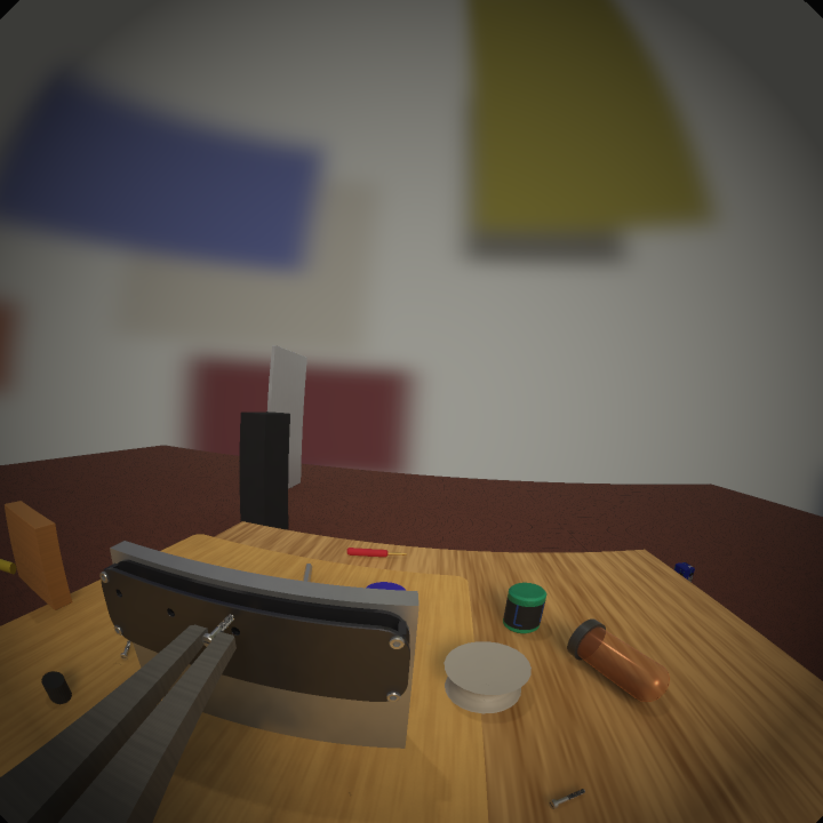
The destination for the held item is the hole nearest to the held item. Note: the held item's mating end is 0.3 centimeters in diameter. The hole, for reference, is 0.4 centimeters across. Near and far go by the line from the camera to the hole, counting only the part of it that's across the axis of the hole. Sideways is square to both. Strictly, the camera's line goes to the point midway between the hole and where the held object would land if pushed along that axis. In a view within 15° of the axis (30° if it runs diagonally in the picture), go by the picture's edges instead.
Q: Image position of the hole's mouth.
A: (235, 631)

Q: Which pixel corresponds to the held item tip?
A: (231, 617)

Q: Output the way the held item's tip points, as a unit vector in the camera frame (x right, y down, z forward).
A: [0.05, -0.04, 1.00]

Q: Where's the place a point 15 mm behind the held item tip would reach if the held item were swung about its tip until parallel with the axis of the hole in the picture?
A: (214, 637)

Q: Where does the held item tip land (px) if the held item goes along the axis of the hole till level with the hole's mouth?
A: (232, 615)

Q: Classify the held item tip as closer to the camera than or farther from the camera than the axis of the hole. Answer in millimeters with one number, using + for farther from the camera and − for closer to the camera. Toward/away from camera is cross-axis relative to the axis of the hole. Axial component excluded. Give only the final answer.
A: -6.6

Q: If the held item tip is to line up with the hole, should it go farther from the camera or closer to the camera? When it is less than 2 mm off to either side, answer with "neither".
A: farther

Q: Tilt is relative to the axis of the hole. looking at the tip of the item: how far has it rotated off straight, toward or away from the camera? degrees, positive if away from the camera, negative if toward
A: -4°

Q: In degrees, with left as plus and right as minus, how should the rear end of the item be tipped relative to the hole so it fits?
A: -3°

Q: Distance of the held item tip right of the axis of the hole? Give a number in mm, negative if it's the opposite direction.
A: -4.6

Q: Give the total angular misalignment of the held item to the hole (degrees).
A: 4°
